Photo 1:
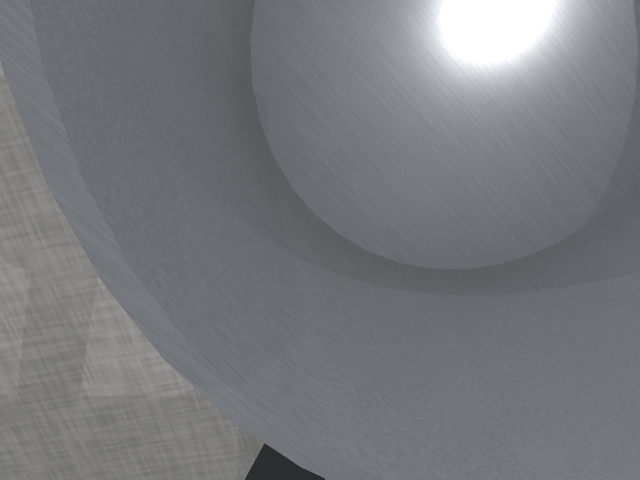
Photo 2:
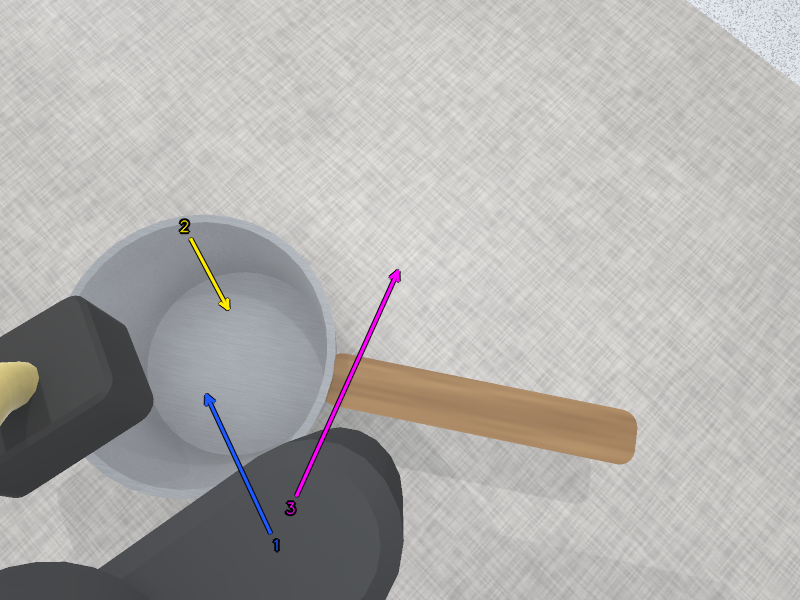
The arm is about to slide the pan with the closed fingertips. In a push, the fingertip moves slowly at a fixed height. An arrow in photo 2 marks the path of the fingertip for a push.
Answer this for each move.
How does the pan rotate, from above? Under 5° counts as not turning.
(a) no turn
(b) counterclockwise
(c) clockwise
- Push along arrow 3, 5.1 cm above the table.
b
